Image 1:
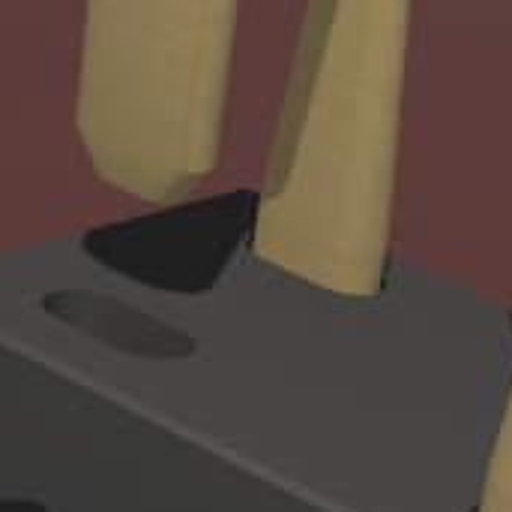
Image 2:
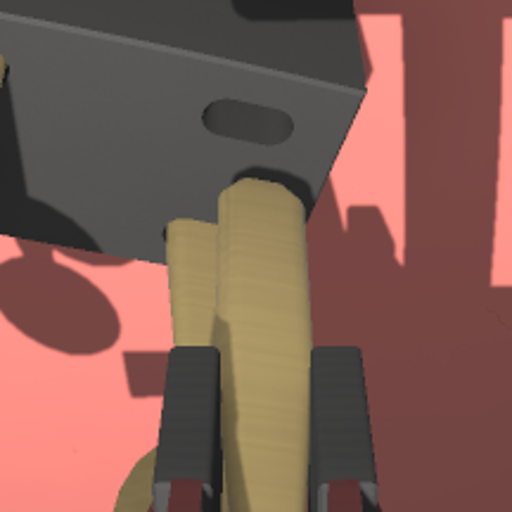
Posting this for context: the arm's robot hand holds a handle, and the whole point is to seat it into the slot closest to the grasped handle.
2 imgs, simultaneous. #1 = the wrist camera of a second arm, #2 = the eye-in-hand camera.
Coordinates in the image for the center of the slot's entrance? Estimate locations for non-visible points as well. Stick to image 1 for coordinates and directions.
(118,324)
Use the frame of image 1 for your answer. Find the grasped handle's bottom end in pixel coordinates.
(139,185)
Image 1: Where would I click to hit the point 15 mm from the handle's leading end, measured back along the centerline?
(160,20)
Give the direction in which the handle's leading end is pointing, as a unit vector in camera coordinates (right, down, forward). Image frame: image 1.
[-0.18, 0.80, 0.58]
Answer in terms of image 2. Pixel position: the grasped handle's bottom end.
(261,189)
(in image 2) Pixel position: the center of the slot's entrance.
(248,122)
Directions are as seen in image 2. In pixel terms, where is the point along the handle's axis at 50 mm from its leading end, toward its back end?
(265,435)
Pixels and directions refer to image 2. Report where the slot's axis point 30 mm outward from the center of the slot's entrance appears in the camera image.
(251,251)
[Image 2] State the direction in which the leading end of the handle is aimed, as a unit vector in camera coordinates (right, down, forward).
[-0.01, -0.72, 0.69]
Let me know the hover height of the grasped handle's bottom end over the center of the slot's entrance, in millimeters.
10.9 mm
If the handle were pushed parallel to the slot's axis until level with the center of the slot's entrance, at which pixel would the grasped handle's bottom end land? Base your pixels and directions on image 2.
(259,146)
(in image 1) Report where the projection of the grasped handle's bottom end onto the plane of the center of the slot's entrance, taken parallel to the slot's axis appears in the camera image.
(124,300)
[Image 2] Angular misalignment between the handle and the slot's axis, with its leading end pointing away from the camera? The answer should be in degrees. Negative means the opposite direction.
3
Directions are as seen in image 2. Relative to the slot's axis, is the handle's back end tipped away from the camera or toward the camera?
Toward
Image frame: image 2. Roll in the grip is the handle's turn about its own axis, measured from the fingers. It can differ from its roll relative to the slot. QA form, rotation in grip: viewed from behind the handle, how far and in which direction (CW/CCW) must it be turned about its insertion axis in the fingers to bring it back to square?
14° CCW
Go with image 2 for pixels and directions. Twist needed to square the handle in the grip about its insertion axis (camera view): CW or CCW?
CCW
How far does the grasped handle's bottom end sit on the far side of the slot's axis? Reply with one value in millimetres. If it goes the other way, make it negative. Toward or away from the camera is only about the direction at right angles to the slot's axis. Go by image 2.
5.3
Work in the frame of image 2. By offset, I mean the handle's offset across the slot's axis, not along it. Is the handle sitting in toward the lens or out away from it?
out
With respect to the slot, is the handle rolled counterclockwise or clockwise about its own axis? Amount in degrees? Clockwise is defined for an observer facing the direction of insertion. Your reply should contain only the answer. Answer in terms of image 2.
Counterclockwise, 2°
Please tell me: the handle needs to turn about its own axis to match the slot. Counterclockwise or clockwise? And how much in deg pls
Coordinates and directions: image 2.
Clockwise, 2°
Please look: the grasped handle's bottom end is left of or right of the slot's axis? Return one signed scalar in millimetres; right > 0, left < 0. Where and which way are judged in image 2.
1.8
